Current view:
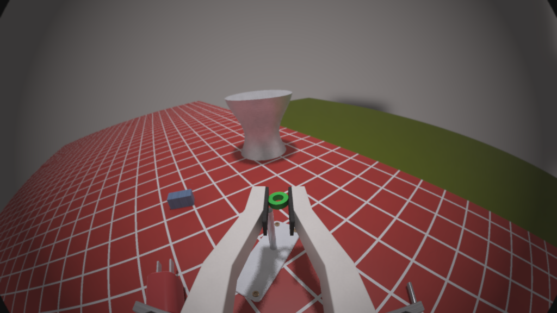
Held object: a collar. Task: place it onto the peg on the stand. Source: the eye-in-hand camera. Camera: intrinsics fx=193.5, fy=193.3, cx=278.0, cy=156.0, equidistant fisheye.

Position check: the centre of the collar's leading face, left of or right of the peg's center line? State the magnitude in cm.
0.8 cm right

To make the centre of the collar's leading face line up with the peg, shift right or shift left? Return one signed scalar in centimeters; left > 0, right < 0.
0.8

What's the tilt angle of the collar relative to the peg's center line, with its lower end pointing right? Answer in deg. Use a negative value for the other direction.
4

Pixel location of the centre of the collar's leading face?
(278, 203)

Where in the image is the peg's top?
(268, 210)

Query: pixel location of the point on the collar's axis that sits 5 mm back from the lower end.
(278, 198)

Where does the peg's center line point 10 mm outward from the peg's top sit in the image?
(267, 199)

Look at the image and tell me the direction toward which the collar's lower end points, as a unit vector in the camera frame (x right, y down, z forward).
[0.13, 0.89, 0.43]

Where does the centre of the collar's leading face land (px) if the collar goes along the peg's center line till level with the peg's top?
(279, 210)

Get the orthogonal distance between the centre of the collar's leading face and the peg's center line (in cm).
0.8
